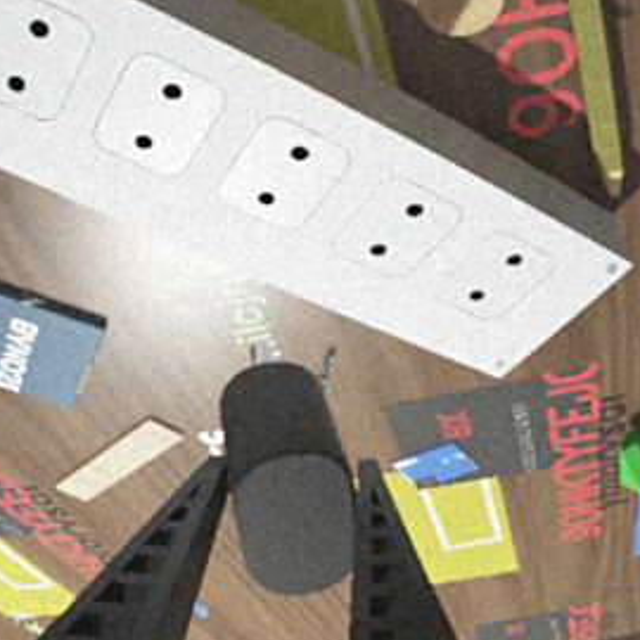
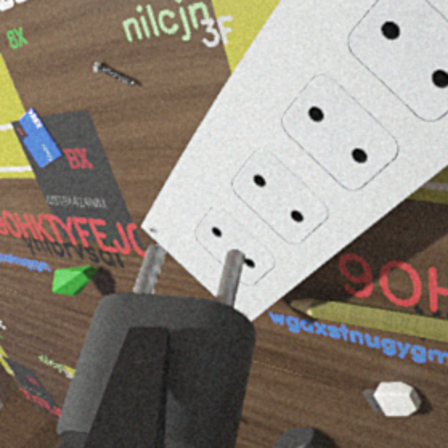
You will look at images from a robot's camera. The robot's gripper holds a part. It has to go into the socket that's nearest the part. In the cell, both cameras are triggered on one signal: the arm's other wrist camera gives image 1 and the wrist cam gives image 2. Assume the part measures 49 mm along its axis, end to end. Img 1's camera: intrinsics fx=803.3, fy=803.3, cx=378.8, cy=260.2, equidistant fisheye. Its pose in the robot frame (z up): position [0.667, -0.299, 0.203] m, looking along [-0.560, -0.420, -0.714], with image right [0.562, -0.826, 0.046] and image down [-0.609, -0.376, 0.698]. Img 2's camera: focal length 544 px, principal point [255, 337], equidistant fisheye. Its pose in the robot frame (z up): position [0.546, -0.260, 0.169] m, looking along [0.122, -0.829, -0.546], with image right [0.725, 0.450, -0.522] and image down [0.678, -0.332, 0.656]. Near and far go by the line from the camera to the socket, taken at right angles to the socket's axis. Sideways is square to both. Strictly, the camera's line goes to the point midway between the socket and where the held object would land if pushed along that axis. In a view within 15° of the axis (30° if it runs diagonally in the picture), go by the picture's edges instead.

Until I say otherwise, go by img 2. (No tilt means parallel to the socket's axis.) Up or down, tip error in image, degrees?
Up 23.7°
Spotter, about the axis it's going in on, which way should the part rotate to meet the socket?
Clockwise
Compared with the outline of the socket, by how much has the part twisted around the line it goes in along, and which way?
Anticlockwise, 33.7°.
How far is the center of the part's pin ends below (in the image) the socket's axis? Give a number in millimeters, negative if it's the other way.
-3.6
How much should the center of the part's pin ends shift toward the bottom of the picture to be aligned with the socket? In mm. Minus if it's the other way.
3.6
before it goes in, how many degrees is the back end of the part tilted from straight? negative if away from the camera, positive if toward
+3.8°
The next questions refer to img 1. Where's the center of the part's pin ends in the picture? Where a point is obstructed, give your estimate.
[264, 385]
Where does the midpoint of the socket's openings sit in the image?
[282, 176]
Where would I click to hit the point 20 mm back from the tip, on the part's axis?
[276, 436]
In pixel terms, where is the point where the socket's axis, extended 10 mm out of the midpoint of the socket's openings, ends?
[281, 199]
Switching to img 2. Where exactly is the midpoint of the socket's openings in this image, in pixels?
[337, 134]
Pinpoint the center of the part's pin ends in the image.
[196, 250]
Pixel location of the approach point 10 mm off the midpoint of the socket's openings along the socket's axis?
[324, 147]
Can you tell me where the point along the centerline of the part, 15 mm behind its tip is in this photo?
[180, 305]
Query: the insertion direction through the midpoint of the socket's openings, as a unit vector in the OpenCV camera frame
[0.52, -0.66, 0.55]
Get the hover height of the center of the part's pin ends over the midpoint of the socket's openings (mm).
70.2
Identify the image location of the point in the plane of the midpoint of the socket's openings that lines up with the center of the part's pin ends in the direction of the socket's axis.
[328, 128]
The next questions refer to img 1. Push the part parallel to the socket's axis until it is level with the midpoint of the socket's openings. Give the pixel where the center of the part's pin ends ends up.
[277, 185]
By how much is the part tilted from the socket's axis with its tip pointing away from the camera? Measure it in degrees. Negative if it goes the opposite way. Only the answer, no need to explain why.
22.5
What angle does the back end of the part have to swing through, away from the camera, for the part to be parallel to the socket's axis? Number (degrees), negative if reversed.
22.5
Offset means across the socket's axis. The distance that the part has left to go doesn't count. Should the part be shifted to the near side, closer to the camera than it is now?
Yes
